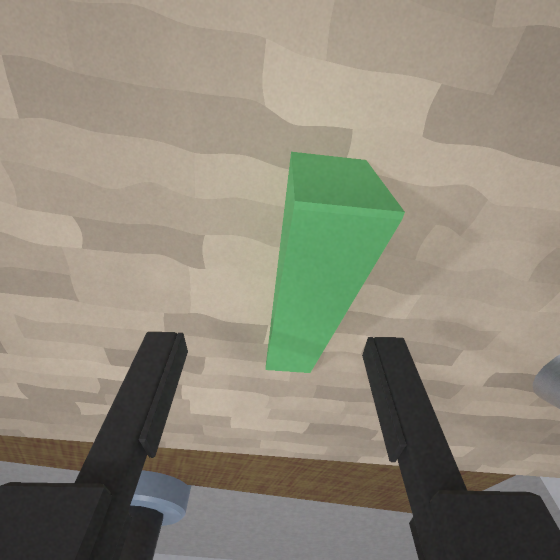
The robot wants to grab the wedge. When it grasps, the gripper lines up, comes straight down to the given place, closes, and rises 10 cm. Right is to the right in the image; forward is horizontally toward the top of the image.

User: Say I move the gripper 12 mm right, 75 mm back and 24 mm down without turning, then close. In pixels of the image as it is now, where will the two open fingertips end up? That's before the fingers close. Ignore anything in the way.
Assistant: [243, 397] and [353, 399]

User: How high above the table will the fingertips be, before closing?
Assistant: 15 mm

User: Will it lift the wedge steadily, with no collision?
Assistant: No

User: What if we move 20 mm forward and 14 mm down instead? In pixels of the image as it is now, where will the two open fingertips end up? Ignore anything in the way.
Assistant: [185, 270] and [365, 275]

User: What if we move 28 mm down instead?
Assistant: [203, 289] and [350, 293]

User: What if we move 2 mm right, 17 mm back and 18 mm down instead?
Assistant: [209, 335] and [353, 338]

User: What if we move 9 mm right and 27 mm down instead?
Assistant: [223, 291] and [371, 295]
